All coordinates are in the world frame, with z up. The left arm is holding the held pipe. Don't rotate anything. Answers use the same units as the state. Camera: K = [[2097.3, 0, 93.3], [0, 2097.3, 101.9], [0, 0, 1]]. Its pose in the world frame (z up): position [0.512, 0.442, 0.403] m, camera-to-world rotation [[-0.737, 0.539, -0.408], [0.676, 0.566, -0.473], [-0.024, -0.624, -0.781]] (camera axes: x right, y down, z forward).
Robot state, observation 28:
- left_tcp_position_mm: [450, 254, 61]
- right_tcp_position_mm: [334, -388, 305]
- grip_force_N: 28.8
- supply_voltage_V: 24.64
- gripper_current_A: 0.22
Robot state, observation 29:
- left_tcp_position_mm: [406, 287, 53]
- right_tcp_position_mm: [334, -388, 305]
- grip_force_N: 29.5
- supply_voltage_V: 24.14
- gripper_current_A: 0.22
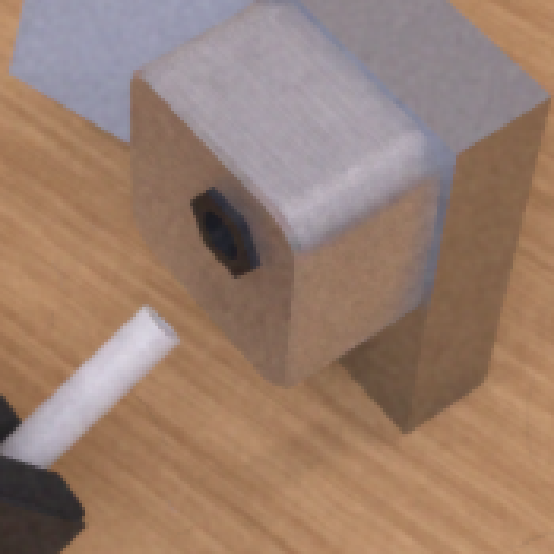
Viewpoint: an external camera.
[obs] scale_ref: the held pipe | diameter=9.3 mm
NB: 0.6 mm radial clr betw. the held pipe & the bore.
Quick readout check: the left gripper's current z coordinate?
53

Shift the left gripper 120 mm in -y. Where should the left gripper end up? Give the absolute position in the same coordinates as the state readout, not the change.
[406, 167, 53]
